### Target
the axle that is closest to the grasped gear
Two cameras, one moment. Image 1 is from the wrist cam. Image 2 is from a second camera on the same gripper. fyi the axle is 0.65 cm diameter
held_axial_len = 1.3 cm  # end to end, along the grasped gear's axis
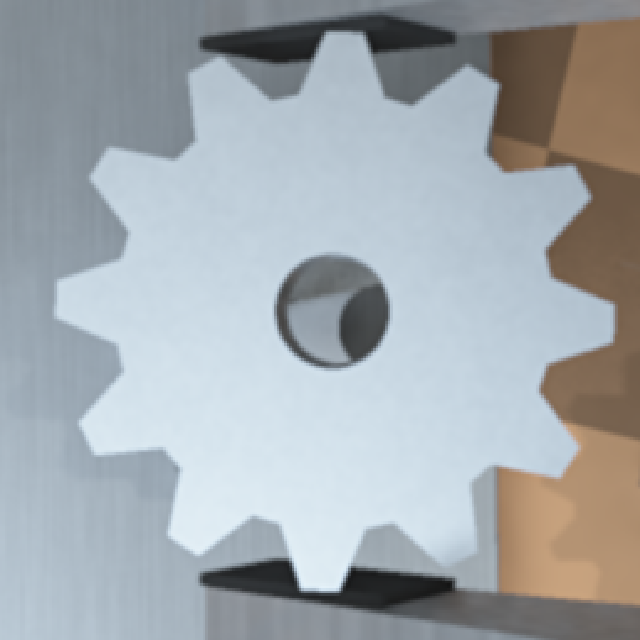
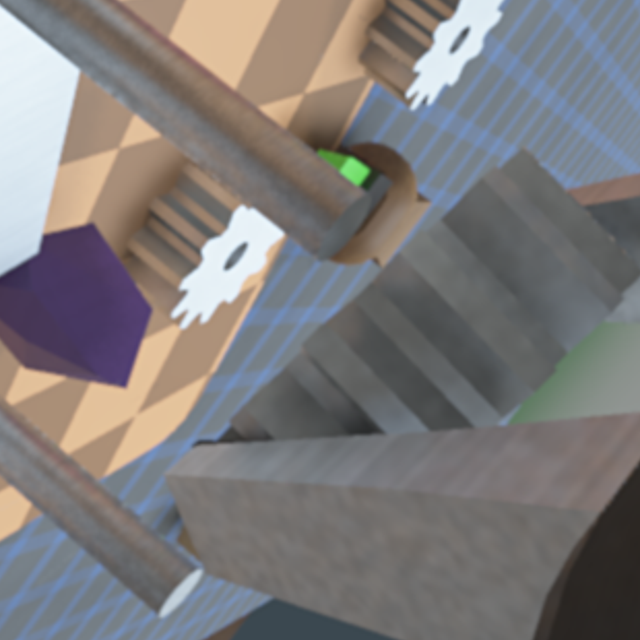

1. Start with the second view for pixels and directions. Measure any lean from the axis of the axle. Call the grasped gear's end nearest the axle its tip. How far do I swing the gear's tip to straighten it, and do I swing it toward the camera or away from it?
9°, away from the camera
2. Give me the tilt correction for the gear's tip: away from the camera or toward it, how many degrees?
Away from the camera, 9°
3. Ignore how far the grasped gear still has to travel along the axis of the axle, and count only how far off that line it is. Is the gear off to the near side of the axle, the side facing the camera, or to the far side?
far
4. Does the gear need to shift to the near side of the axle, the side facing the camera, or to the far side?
near
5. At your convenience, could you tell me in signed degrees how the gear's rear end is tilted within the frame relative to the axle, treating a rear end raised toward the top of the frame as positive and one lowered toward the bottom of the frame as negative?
-8°
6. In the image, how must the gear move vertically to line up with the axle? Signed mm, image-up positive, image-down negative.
+4 mm
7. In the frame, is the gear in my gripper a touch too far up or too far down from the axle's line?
down
